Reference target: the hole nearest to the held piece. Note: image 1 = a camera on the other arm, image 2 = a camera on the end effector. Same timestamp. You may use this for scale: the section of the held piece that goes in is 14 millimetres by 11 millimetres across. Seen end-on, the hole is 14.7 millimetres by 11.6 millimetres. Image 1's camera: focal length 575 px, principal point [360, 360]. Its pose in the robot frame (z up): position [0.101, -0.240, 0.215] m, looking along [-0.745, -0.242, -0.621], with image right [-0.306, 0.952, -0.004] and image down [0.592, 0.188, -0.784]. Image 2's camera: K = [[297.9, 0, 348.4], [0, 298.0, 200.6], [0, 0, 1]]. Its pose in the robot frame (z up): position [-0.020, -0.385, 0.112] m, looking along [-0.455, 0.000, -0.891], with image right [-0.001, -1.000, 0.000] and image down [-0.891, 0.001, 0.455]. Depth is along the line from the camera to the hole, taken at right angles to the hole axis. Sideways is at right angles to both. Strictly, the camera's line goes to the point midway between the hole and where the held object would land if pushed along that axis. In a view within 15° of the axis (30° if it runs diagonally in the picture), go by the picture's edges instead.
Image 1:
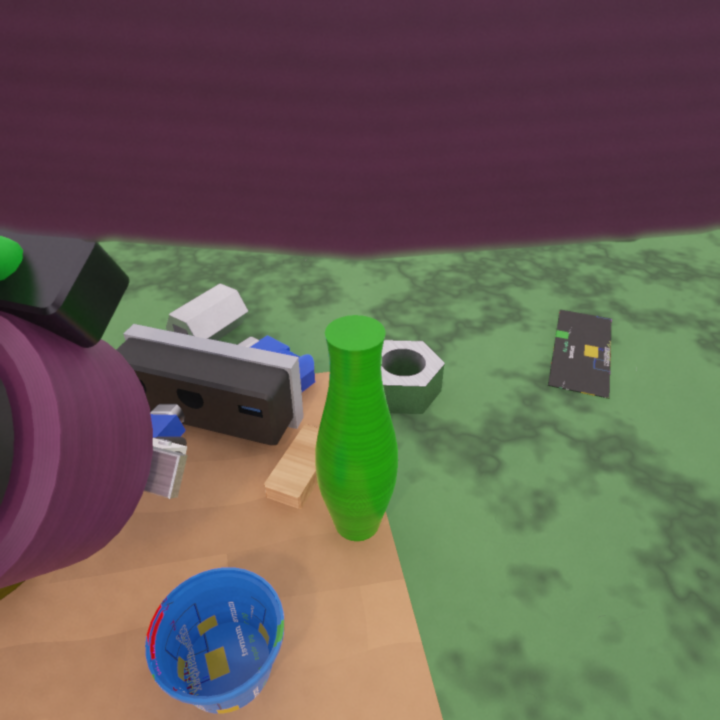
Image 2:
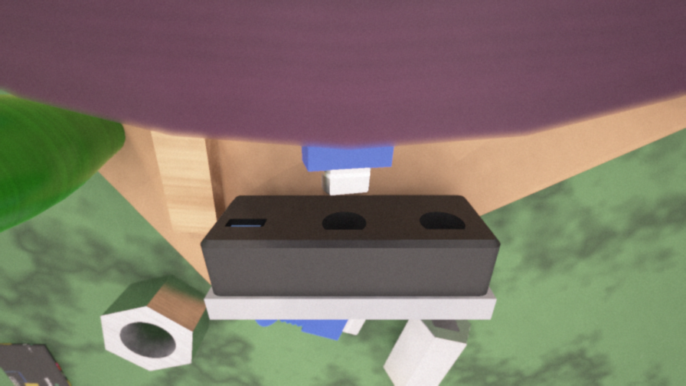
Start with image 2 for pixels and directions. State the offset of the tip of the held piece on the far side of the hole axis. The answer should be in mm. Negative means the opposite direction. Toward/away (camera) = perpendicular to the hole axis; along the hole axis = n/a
-3.6

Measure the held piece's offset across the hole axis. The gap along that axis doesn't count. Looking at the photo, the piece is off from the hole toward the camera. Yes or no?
Yes

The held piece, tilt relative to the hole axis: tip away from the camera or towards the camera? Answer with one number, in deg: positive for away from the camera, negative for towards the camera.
-0.5

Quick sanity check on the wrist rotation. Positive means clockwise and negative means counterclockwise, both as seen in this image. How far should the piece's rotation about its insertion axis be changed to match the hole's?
18.1°

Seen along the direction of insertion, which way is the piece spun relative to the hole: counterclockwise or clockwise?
It's spun counterclockwise.

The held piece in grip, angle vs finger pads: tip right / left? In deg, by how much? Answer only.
Left, 3.4 deg

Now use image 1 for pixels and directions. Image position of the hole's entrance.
[190, 397]

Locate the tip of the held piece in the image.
[171, 410]

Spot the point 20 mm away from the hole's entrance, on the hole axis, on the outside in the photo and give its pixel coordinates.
[167, 425]

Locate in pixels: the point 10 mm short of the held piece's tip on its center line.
[158, 425]

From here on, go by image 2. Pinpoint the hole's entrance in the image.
[344, 222]

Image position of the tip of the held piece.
[345, 188]

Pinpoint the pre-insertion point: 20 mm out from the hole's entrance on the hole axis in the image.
[343, 165]

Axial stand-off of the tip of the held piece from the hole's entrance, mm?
14.1 mm

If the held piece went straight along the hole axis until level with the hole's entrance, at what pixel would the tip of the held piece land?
[345, 228]

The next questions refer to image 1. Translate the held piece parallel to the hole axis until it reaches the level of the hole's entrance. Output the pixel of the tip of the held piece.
[188, 391]

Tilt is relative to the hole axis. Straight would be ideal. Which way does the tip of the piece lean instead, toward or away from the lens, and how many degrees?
Toward the lens, 2.5°

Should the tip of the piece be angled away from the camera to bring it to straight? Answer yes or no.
yes
